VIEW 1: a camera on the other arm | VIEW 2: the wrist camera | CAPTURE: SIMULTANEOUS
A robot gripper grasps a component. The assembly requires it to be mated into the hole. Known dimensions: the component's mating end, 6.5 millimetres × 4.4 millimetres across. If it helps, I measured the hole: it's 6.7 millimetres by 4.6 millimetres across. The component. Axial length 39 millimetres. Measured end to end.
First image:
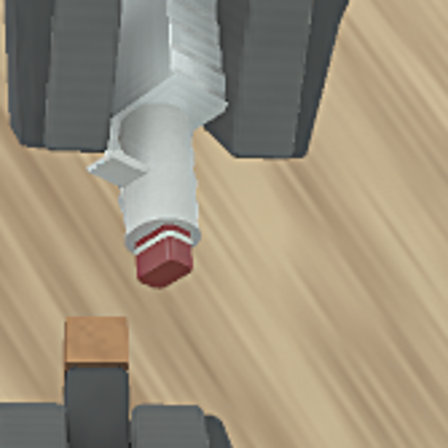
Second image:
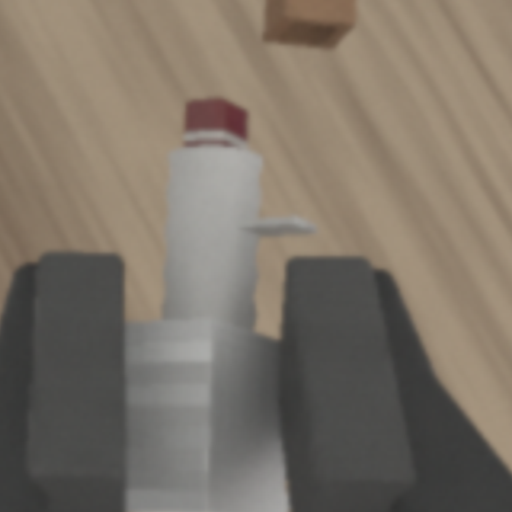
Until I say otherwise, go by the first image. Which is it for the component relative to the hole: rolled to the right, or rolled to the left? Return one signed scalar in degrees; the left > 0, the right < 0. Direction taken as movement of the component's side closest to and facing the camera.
-39
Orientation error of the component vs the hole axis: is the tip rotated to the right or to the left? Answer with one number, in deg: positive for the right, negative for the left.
+2
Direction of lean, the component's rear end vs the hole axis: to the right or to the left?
left
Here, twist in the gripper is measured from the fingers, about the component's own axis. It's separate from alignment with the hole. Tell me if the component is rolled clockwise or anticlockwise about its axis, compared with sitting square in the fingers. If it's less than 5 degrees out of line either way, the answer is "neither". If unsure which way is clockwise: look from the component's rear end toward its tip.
anticlockwise
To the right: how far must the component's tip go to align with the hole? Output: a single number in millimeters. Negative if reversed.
-8.4
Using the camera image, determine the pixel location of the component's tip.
(165, 274)
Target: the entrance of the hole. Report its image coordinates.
(94, 336)
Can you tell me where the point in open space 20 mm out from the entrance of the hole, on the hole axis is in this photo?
(92, 193)
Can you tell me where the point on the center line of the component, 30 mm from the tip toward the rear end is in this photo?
(151, 71)
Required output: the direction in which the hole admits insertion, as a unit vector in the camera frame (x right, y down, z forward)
[-0.02, 0.89, -0.45]
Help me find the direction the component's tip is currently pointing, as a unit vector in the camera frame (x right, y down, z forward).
[0.01, 0.90, -0.44]
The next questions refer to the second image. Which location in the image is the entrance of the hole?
(308, 33)
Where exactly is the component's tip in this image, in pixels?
(217, 106)
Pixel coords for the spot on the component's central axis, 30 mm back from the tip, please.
(204, 419)
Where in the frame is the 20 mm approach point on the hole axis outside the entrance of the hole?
(294, 236)
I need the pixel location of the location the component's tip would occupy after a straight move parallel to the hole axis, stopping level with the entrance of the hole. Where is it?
(223, 22)
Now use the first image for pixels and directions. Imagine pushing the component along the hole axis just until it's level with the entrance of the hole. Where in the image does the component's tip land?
(167, 335)
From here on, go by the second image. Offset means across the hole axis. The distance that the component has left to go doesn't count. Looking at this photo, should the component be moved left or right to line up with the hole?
It should be moved right.
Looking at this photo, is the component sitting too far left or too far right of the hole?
It's sitting too far left.
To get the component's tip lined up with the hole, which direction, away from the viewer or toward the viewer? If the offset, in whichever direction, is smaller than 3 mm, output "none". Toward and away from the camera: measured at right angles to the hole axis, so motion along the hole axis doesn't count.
none
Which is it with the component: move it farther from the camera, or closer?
Move it farther from the camera, 2.1 mm.
